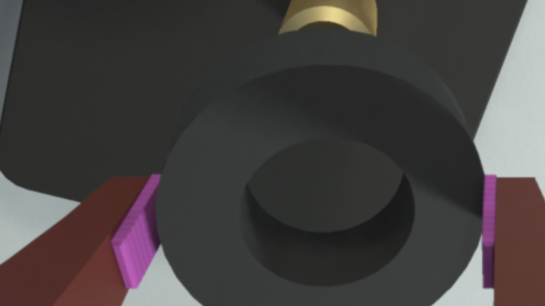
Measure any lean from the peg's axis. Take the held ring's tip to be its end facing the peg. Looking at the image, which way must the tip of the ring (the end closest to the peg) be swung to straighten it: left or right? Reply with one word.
right
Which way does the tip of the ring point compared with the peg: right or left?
Left
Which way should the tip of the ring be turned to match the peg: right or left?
Right
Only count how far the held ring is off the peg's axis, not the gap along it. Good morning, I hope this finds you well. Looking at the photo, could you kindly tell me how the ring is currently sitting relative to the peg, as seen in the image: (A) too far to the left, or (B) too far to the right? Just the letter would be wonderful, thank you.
B
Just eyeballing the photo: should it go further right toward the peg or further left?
It should go further left.
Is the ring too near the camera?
No
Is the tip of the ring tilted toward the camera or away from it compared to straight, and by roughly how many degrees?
Toward the camera, 2°
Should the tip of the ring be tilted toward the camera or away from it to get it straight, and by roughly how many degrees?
Away from the camera, 2°
